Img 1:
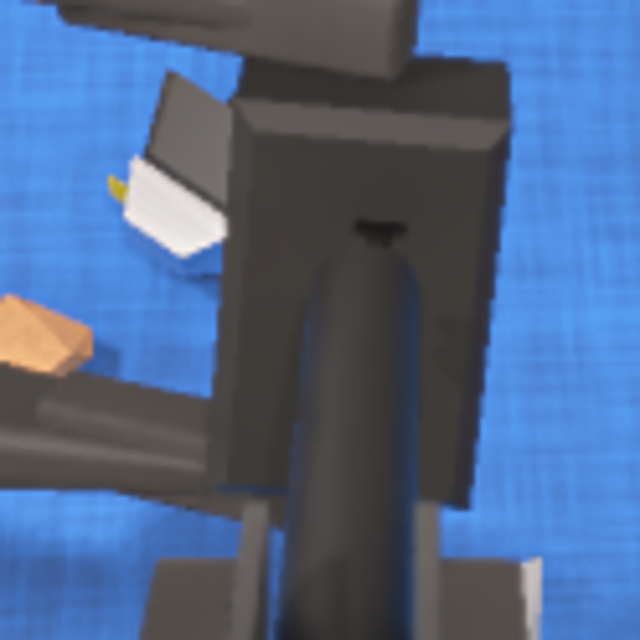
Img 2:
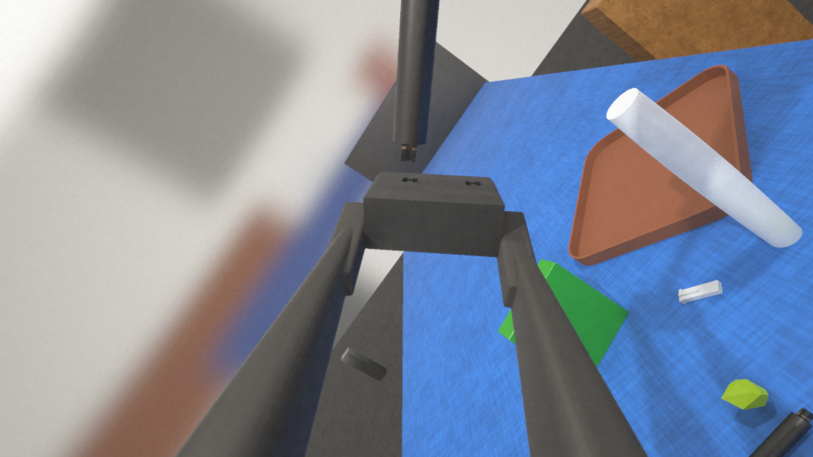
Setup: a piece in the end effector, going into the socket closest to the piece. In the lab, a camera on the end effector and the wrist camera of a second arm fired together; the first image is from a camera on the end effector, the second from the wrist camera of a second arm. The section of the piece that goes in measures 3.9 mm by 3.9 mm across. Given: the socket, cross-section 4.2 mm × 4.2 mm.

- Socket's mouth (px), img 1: [378, 245]
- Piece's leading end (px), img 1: [366, 268]
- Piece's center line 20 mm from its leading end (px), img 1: [359, 397]
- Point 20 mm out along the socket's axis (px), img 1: [373, 359]
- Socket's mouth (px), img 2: [410, 179]
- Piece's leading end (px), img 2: [408, 159]
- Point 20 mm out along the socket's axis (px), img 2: [413, 104]
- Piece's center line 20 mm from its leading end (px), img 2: [414, 81]
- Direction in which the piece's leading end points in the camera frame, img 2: [-0.07, 0.92, 0.37]
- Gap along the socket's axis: 6 mm
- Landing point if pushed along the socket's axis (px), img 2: [407, 180]
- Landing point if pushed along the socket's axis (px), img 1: [368, 237]
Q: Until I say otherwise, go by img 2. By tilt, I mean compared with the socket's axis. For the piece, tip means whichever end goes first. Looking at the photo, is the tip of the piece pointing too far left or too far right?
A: It's pointing too far left.
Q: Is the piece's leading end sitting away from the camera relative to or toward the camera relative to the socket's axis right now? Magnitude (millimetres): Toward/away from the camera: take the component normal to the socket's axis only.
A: 1 mm toward
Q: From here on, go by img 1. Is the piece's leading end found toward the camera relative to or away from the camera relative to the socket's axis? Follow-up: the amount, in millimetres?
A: 1 mm toward
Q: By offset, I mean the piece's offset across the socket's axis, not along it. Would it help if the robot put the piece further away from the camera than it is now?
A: Yes
